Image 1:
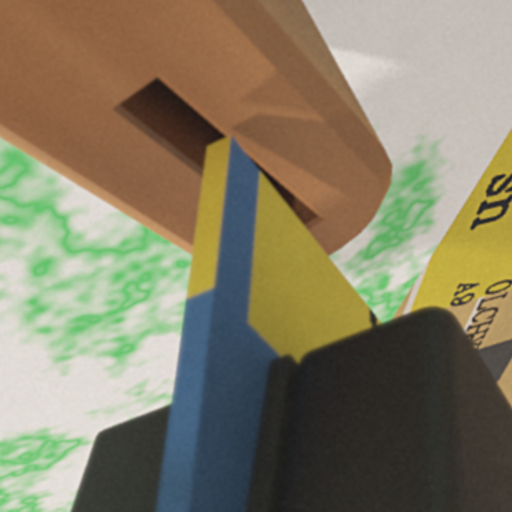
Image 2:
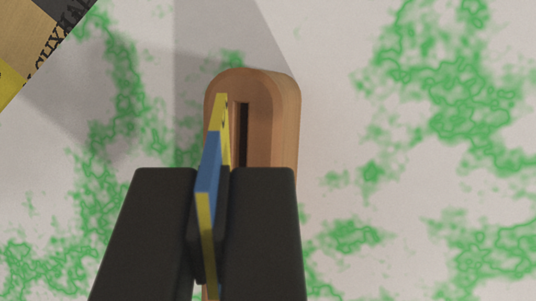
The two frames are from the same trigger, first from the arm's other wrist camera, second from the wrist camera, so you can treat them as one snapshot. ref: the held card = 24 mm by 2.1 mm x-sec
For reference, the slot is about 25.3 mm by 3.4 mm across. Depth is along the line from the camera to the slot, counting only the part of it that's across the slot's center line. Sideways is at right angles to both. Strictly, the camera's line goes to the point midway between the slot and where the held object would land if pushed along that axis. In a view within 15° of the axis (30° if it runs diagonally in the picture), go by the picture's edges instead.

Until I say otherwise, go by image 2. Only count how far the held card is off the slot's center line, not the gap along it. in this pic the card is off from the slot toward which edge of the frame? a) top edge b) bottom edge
a
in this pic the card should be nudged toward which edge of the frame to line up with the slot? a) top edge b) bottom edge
b
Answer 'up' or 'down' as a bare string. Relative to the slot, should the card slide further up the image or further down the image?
down
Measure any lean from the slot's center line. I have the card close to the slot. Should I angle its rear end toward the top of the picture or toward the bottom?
Top
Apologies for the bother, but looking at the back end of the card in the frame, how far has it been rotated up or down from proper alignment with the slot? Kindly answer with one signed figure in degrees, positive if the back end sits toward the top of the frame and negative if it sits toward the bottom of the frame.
-26°
